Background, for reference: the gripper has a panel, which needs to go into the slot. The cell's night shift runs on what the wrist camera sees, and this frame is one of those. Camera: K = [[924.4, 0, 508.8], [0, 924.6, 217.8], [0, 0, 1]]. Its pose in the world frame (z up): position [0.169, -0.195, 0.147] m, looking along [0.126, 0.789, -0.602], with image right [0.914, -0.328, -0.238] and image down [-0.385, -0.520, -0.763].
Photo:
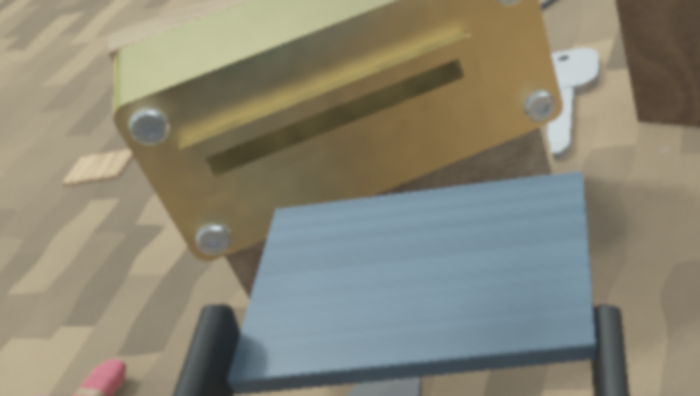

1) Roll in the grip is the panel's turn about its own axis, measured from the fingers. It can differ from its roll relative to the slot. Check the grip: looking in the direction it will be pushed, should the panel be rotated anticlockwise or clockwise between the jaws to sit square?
It should be rotated clockwise between the jaws.

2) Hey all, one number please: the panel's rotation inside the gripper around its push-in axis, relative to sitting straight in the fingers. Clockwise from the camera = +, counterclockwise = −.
-9°

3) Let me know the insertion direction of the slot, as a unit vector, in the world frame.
[0.00, 1.00, 0.00]

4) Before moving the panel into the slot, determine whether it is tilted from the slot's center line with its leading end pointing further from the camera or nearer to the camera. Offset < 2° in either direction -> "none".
nearer

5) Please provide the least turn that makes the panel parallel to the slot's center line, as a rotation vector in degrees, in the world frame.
[-5, 0, 21]

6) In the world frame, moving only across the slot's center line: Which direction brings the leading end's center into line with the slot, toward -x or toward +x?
-x

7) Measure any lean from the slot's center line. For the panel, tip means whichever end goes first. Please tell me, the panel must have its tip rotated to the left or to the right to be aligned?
To the left.

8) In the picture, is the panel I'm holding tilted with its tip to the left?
No

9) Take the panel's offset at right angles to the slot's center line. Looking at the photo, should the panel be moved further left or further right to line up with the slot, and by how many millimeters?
Further left, 9 mm

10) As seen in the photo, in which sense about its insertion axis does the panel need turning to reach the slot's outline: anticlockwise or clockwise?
anticlockwise

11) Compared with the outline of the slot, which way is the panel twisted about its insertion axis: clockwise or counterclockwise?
It's twisted clockwise.

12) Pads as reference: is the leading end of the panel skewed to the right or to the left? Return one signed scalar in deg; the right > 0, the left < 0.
0

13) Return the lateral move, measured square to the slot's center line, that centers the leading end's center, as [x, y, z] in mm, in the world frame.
[-8.6, 0.0, 0.6]

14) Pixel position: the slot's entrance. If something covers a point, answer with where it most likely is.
[338, 116]

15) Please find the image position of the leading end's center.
[428, 197]

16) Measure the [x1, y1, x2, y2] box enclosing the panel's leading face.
[276, 170, 584, 224]

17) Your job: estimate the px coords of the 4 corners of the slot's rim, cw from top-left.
[204, 158], [458, 57], [464, 77], [214, 176]

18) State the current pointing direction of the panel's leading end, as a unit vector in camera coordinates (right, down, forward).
[0.01, -0.68, 0.73]

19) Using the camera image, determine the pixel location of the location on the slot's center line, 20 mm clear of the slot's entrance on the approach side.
[358, 164]

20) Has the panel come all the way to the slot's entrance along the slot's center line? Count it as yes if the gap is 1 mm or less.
no

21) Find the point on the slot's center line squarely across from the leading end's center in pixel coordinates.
[379, 214]

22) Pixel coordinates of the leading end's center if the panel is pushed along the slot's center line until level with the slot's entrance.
[379, 103]

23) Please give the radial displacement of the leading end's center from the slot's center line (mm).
9 mm
